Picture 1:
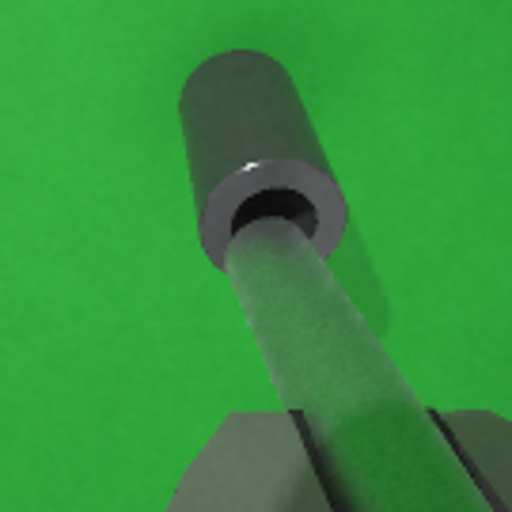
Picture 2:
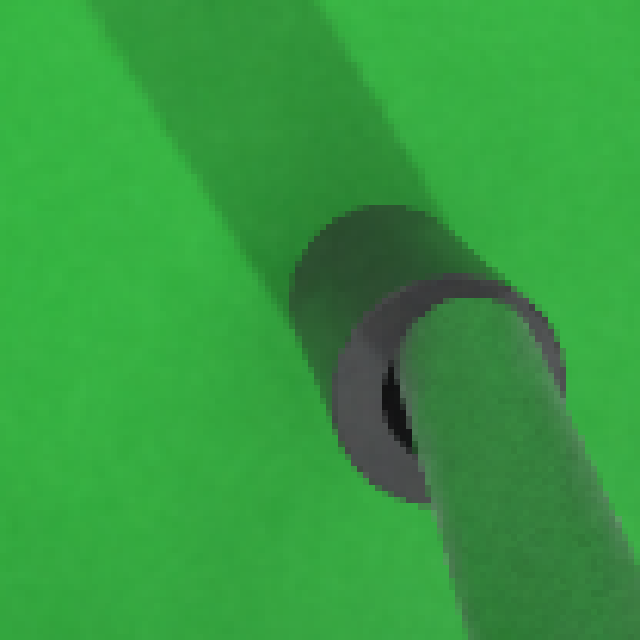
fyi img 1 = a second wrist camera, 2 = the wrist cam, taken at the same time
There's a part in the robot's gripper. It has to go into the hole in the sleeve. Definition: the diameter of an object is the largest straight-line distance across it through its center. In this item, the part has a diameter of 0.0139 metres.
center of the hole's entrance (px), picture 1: (274,225)
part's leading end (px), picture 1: (268,258)
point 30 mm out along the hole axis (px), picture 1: (309,347)
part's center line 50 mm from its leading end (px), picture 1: (359,424)
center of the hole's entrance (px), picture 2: (451,394)
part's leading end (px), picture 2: (466,361)
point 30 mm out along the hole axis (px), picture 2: (522,495)
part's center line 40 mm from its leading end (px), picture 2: (557,613)
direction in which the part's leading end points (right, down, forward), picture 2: [0.02, -0.27, 0.96]
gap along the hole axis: 3 mm
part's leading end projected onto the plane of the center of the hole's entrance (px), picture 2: (460,353)
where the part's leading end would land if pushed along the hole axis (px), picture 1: (265,246)
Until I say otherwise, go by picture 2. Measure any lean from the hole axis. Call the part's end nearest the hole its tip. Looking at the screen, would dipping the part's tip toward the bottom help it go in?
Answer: Yes
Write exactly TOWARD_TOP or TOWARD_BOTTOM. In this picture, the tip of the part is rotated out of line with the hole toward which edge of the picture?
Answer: TOWARD_TOP
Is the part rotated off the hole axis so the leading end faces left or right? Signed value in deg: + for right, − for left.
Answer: 1
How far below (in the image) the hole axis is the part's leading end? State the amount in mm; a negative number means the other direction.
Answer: -4
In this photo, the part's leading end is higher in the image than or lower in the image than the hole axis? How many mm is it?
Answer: higher, 4 mm
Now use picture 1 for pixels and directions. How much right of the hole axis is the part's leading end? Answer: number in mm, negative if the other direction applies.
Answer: -2
